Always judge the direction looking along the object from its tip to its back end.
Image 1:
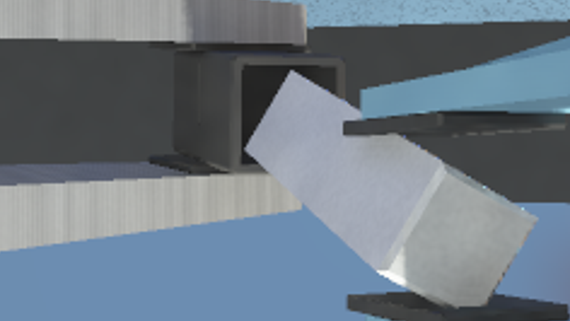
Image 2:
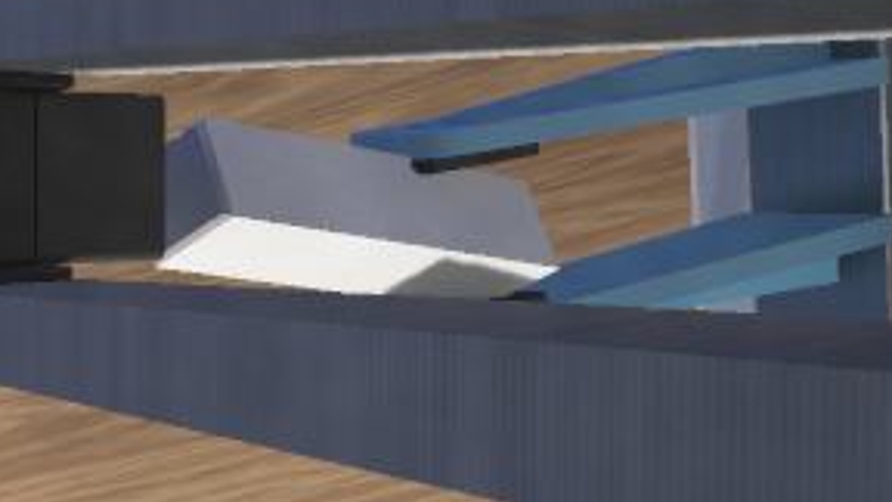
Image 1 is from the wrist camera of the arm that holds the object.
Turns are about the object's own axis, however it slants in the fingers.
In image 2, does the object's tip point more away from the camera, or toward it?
toward

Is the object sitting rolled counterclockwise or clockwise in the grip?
counterclockwise
